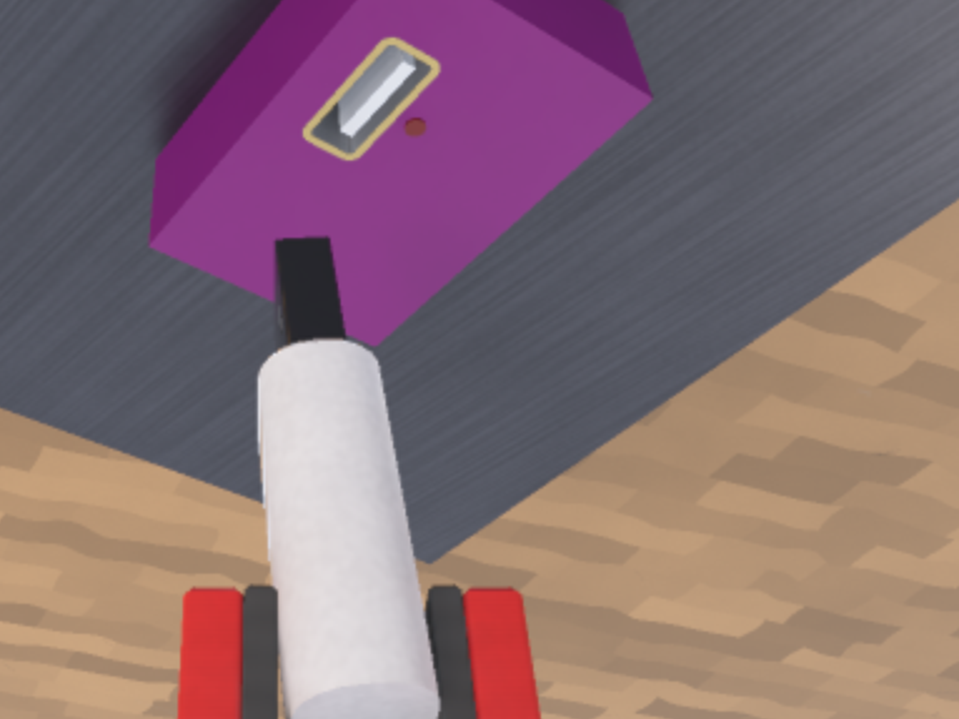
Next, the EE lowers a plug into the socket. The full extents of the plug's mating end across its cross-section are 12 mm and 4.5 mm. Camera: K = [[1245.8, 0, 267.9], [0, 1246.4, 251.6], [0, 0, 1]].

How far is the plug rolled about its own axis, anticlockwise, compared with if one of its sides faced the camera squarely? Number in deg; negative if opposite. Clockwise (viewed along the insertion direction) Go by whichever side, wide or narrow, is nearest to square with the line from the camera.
-6
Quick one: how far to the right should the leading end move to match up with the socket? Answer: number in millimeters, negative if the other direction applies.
7
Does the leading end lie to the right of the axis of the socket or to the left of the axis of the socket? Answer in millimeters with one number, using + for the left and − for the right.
7
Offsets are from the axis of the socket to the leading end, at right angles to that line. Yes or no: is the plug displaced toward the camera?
No
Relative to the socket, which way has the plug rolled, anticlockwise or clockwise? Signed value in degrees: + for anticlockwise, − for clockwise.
34
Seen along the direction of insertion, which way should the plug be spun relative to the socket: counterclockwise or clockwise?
It should be spun clockwise.
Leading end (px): (300, 285)
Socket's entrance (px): (369, 101)
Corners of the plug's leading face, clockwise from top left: (274, 236), (330, 233), (325, 330), (273, 333)
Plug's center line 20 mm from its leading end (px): (328, 488)
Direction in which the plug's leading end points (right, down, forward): [-0.08, -0.72, 0.69]
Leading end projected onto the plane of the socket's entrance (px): (295, 141)
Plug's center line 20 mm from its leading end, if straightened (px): (307, 487)
